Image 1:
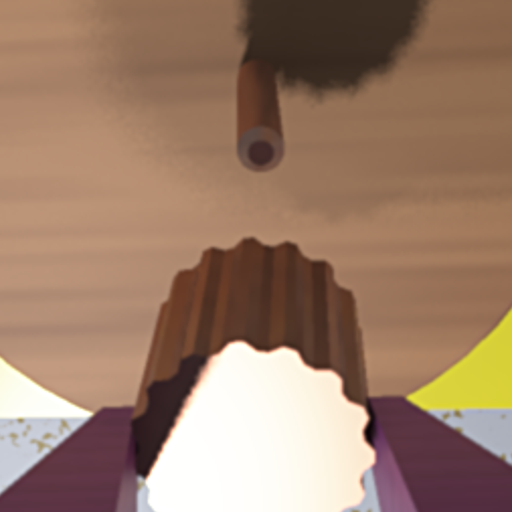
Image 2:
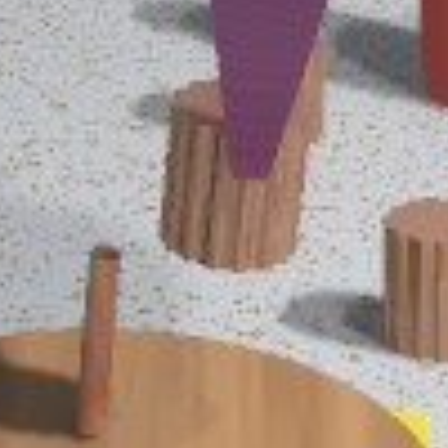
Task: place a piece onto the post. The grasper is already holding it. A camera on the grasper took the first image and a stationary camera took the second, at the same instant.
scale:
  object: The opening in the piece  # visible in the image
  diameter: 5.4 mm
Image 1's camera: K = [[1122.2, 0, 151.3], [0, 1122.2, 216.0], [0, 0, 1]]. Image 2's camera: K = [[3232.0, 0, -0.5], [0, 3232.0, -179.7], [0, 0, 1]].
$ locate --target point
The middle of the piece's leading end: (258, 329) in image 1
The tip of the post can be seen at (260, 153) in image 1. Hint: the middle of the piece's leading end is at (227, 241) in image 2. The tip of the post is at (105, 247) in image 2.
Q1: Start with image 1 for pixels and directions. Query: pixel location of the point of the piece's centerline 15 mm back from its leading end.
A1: (253, 403)

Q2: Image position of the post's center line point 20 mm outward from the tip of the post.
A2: (264, 223)

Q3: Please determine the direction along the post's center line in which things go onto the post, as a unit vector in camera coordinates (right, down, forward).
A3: [0.07, -0.36, 0.93]

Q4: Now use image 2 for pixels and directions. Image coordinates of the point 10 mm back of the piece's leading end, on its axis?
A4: (233, 183)

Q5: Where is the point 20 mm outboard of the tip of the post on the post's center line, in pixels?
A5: (115, 129)

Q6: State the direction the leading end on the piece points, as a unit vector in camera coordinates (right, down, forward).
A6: [-0.08, 0.94, 0.33]

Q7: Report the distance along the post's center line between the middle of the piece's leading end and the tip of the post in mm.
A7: 3.3 mm

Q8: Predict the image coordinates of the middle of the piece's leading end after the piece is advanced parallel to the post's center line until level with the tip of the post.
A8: (225, 260)

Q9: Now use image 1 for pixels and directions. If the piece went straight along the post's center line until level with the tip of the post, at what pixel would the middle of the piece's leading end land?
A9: (258, 316)

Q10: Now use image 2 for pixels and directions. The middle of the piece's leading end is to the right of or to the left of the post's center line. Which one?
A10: right

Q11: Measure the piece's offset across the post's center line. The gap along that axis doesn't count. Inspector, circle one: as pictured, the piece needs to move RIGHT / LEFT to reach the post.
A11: Left

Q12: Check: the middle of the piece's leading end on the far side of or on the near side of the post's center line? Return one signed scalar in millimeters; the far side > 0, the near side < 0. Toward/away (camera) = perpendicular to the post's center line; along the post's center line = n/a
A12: -0.5

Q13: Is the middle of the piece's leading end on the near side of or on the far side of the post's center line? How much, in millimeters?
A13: 0.5 mm to the near side

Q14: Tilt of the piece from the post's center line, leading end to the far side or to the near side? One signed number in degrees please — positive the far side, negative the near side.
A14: 3

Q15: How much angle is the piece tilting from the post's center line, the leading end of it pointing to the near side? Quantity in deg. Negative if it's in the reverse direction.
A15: -3

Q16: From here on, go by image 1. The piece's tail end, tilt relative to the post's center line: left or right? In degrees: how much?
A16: 3° left
